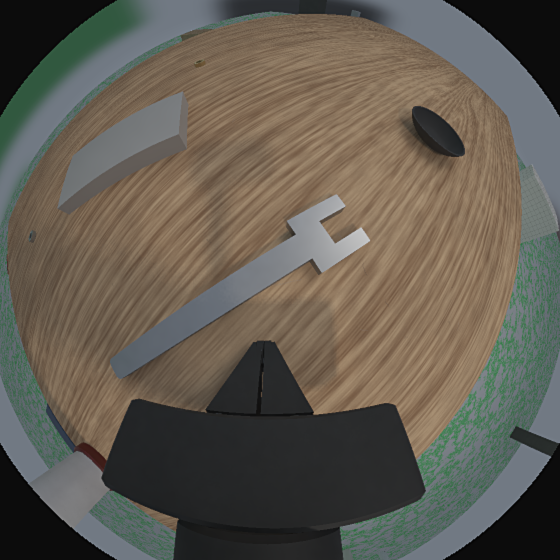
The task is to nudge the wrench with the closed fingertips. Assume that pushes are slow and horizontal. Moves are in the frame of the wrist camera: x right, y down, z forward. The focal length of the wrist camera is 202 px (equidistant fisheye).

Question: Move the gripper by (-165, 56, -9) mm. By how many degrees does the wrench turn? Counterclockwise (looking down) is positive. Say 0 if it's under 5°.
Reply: 0

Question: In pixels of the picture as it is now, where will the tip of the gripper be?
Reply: (108, 381)

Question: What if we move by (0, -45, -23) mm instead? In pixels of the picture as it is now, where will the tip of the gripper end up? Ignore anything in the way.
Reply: (260, 285)

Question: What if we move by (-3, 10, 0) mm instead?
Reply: (260, 356)

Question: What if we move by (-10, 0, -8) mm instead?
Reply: (249, 347)

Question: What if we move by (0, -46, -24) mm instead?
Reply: (260, 284)
